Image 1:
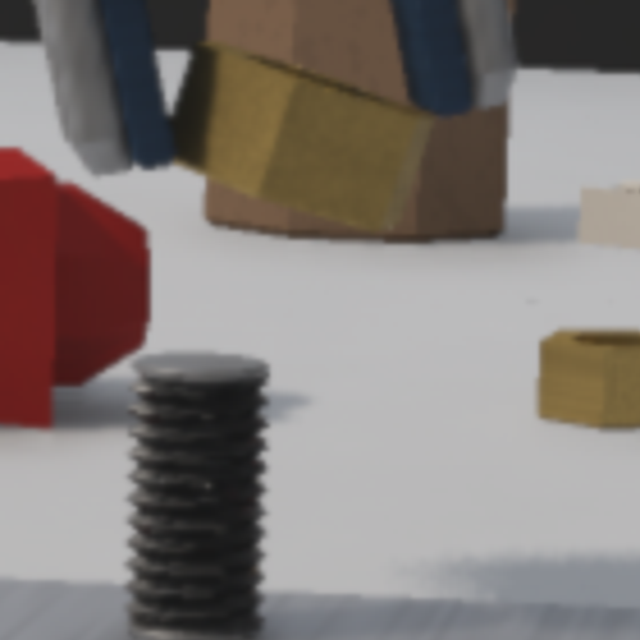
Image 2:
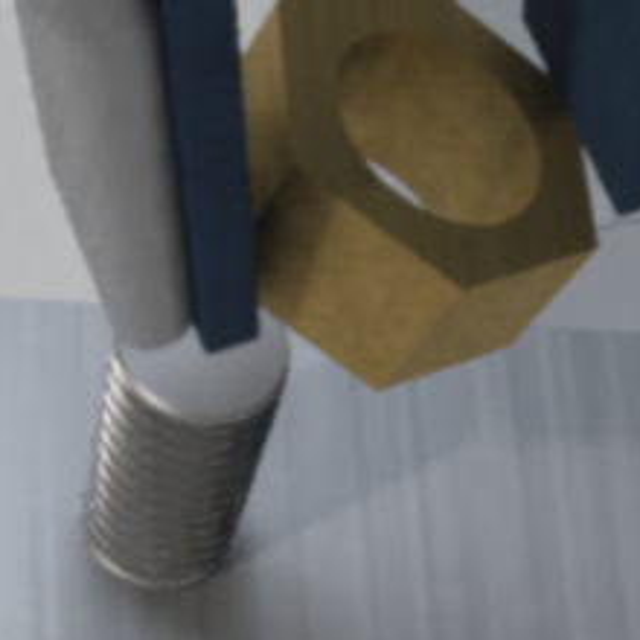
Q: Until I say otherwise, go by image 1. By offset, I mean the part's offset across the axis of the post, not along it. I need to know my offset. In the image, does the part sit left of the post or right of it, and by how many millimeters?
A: Right of it, 4.1 mm
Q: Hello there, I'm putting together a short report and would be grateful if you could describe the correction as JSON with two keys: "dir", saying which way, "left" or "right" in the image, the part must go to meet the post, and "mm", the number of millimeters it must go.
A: {"dir": "left", "mm": 4.1}
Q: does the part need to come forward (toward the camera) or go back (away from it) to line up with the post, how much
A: back, 2.4 mm
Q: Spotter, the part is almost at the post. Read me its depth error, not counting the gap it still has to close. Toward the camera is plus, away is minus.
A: +2.4 mm
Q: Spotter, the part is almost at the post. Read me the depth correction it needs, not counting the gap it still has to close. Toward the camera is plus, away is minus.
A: -2.4 mm
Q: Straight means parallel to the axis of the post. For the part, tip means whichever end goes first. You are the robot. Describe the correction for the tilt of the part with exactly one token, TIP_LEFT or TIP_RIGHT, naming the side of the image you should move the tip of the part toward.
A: TIP_RIGHT
